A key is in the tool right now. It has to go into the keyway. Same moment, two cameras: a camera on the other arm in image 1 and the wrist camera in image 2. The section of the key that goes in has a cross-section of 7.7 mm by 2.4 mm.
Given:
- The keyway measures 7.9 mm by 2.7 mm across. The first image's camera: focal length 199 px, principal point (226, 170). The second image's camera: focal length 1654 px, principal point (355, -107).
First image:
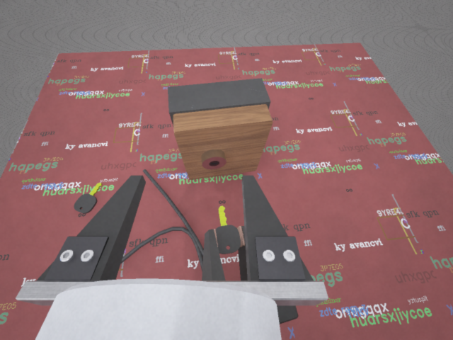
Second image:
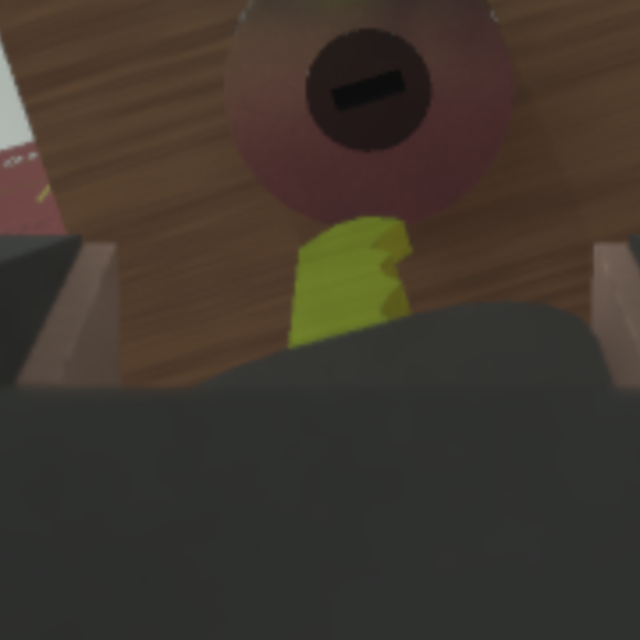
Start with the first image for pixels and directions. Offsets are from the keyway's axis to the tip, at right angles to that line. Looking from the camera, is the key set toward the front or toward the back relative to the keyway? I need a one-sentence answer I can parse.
It is set toward the front.

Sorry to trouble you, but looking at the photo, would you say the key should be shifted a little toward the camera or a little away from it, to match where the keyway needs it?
away

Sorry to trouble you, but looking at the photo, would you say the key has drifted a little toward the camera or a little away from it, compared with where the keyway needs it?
toward
